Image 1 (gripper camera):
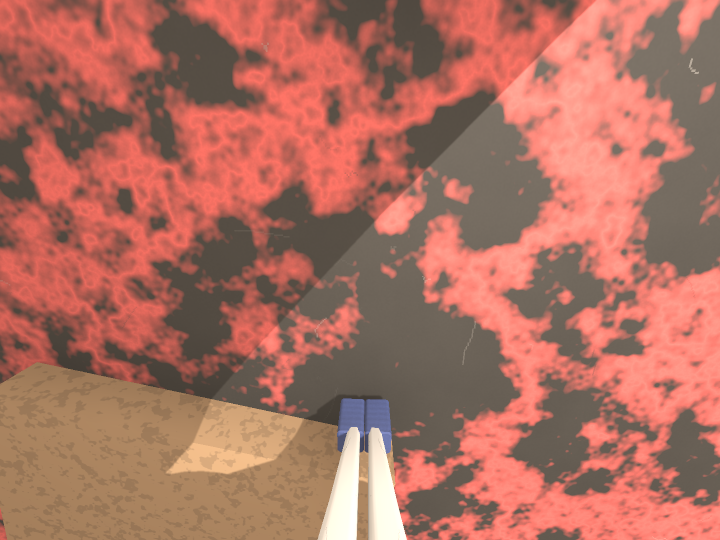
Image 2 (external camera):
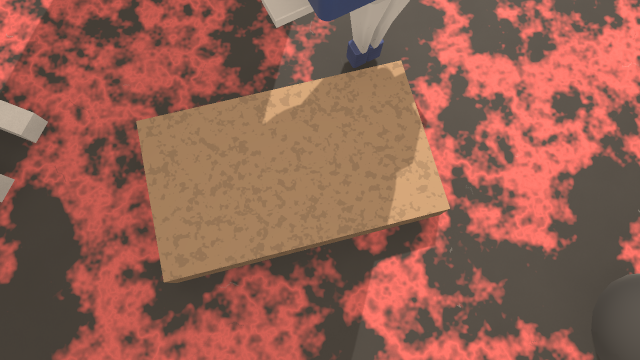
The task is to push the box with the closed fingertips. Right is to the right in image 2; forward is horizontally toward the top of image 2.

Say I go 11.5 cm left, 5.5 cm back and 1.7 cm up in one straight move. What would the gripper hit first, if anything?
The box
